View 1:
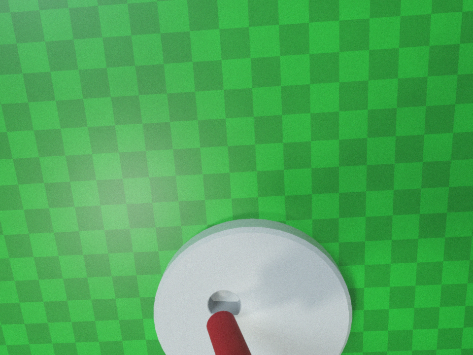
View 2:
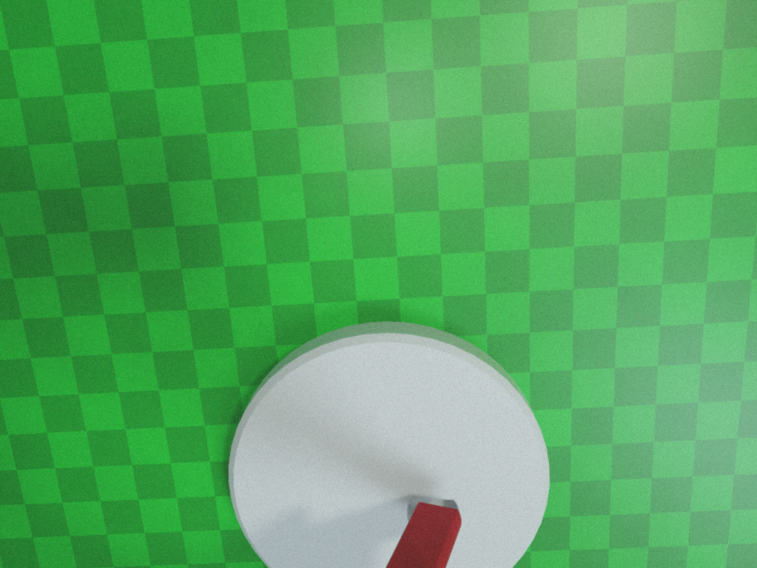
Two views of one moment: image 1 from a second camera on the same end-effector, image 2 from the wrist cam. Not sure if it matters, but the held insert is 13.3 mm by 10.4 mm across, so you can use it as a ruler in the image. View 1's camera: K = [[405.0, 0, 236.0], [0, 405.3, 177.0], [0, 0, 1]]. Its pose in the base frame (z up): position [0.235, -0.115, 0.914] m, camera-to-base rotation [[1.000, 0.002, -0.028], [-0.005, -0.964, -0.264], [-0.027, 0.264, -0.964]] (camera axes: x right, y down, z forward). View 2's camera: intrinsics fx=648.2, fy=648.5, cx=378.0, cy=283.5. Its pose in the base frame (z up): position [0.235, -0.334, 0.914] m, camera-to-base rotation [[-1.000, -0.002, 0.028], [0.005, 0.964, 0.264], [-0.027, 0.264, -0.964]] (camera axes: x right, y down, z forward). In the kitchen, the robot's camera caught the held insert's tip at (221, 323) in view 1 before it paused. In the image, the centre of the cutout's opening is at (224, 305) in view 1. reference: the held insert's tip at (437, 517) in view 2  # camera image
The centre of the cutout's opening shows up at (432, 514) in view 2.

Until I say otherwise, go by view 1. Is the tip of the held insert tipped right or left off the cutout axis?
Left

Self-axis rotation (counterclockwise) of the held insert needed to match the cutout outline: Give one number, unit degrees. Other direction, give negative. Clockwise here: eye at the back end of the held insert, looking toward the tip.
0.0

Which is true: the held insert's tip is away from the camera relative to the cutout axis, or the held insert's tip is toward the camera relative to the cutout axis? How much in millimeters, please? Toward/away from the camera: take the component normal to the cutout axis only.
Away, 4.4 mm

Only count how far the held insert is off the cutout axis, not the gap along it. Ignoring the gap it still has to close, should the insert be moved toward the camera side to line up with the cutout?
Yes

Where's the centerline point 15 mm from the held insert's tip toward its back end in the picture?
(229, 346)

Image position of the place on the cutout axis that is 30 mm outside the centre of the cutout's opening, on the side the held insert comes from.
(219, 349)

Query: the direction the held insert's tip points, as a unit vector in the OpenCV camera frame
[-0.27, -0.28, 0.92]

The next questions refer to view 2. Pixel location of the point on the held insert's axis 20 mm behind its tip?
(418, 562)

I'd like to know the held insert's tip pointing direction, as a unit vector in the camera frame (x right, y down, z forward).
[0.33, -0.23, 0.92]

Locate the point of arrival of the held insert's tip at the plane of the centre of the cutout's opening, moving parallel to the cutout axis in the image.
(436, 501)

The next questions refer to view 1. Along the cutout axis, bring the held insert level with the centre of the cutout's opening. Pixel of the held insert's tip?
(222, 313)

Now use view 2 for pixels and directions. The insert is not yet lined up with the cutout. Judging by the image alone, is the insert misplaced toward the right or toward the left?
Toward the right

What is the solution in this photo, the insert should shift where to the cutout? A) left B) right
A
